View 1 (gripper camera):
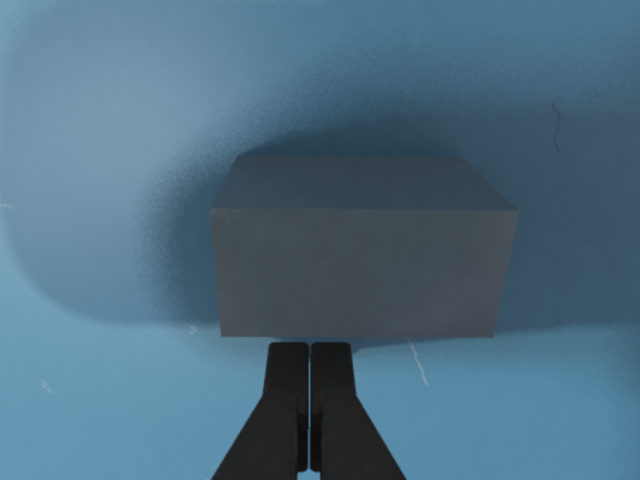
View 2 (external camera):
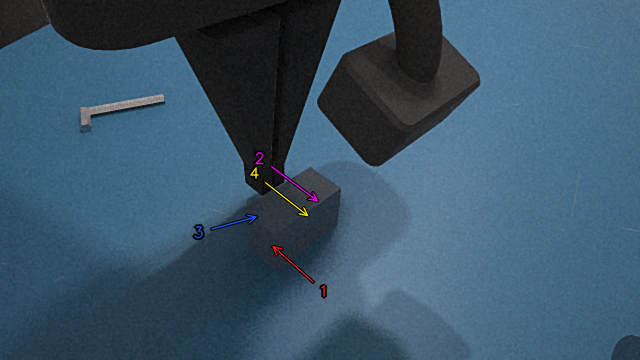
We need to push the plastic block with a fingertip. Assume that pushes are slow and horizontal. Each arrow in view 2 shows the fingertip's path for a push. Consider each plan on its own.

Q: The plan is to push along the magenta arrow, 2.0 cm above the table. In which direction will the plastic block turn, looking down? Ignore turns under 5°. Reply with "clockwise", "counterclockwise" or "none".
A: clockwise

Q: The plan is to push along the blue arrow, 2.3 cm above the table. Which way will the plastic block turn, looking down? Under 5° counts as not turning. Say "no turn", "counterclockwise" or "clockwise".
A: no turn
